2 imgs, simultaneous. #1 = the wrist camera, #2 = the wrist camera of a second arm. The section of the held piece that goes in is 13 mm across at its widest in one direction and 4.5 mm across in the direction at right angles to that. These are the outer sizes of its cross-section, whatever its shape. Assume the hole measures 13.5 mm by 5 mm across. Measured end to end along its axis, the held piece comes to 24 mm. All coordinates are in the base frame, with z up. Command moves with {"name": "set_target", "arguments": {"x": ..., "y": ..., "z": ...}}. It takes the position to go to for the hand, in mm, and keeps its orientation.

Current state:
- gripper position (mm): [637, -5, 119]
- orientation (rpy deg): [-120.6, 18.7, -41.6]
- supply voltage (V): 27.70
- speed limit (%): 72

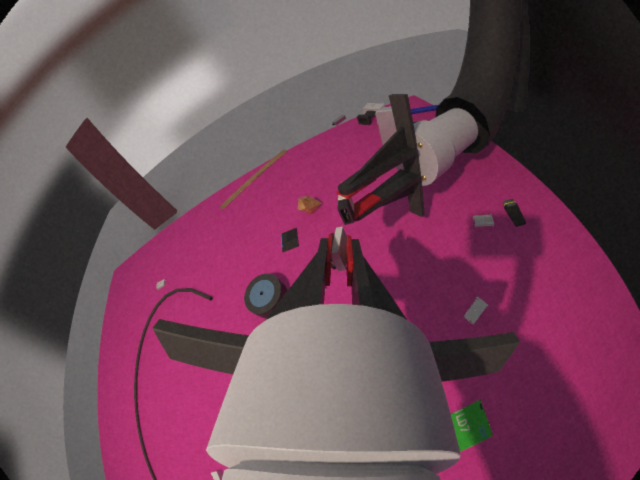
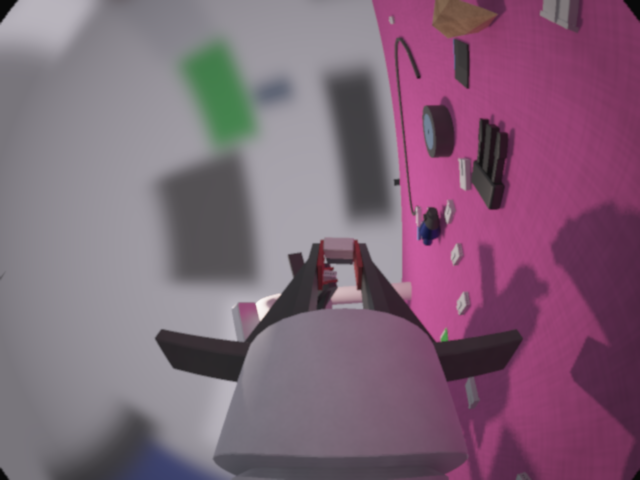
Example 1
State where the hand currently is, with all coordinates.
[637, -5, 119]
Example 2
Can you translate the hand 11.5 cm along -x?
{"name": "set_target", "arguments": {"x": 522, "y": -5, "z": 119}}
